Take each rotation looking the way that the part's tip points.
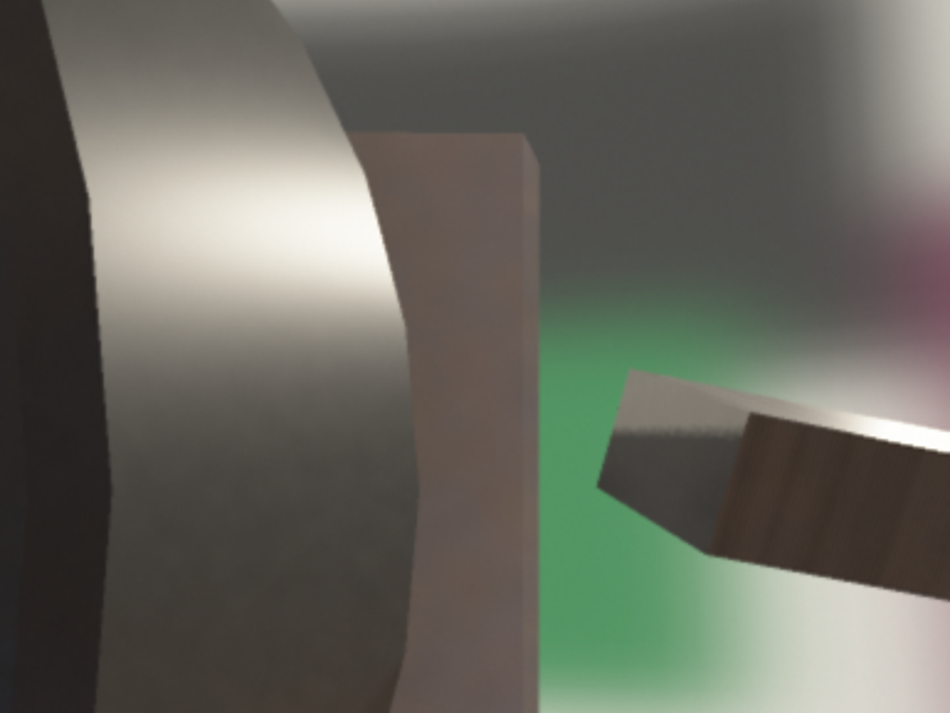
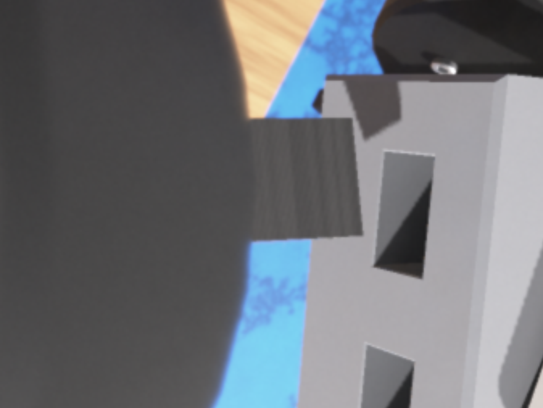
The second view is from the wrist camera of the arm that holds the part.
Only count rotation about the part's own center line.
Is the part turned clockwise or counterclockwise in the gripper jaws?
Counterclockwise
